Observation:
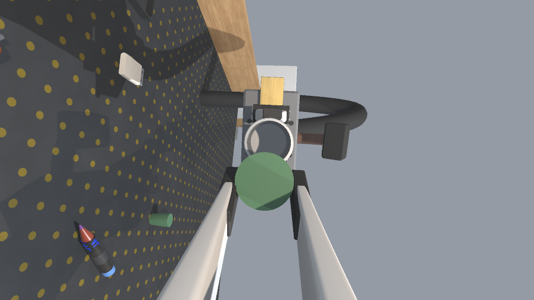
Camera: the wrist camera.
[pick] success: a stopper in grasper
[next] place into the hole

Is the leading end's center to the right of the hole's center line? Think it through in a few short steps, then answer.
Leading end at x=267, y=171, hole at x=268, y=142
Gap along the axis ≈ 0.8 mm
Pushed straight in, it lands at x=267, y=171
Its miss has a component of 1.7 px to the left
Scale that way ≈ 1.82 px/mm
Offset = 1.7 / 1.82 = 0.9 mm
So: no
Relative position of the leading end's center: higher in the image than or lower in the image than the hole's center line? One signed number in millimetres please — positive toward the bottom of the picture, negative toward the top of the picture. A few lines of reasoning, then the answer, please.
Leading end at x=267, y=171, hole at x=268, y=142
Gap along the axis ≈ 0.8 mm
Pushed straight in, it lands at x=267, y=171
Its miss has a component of 28.5 px toward the bottom of the picture
Scale that way ≈ 1.81 px/mm
Offset = 28.5 / 1.81 = 15.7 mm
So: 15.7
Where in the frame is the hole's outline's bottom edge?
x=268, y=164
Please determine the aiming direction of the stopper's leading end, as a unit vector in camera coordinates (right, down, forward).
[0.04, -0.07, 1.00]
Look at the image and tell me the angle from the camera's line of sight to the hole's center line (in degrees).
1°
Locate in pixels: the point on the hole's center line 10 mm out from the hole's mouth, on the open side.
x=269, y=143
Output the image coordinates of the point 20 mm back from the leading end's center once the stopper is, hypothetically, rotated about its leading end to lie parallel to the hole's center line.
x=267, y=176
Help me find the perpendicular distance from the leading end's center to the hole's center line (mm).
15.7 mm
